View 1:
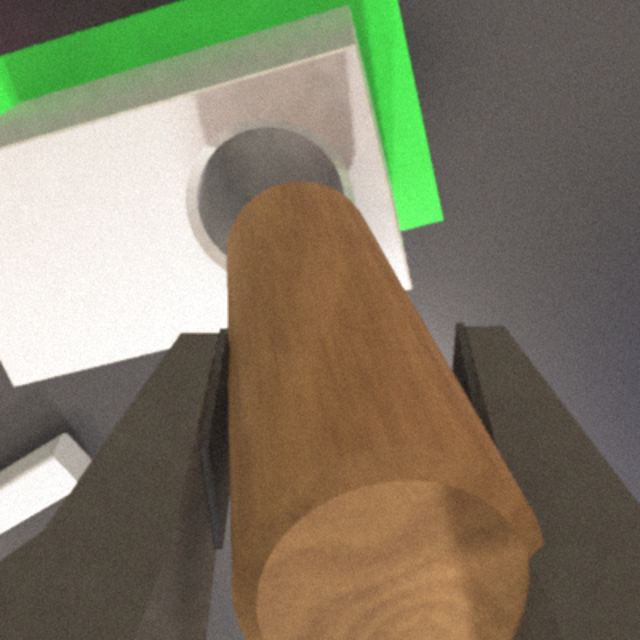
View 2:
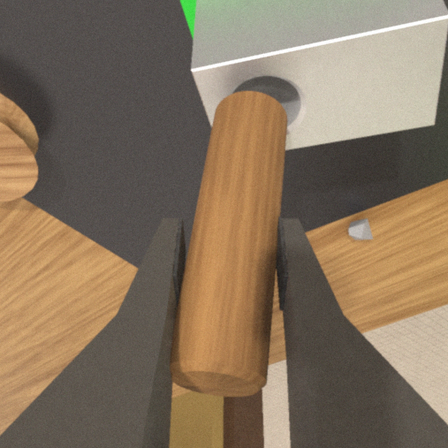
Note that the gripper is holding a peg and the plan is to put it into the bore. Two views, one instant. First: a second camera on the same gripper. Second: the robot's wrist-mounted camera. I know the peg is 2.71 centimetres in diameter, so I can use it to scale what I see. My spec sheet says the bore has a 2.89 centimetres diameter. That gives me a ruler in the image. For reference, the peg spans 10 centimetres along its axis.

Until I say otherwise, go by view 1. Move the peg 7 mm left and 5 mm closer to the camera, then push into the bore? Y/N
No. Tilt the peg's tail end 6.0° left and 4.5° farther from the camera, pivoting on its tip. Then make that move, and guide it straight in.
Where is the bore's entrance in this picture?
(270, 205)
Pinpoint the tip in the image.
(299, 252)
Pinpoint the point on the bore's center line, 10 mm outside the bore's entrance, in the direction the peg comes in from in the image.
(266, 222)
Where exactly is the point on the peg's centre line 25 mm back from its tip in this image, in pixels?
(311, 297)
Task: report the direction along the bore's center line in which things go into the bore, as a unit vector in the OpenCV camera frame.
[0.02, -0.50, 0.87]
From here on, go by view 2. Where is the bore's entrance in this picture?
(264, 110)
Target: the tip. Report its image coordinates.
(251, 116)
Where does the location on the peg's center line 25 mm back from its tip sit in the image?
(244, 167)
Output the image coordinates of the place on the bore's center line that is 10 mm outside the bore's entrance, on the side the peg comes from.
(265, 127)
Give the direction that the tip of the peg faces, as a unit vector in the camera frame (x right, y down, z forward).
[0.12, -0.84, 0.52]
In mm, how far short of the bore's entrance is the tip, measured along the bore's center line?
10 mm
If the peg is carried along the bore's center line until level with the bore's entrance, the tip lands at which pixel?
(250, 98)
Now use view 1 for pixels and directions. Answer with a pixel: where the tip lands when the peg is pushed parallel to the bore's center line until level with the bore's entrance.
(301, 233)
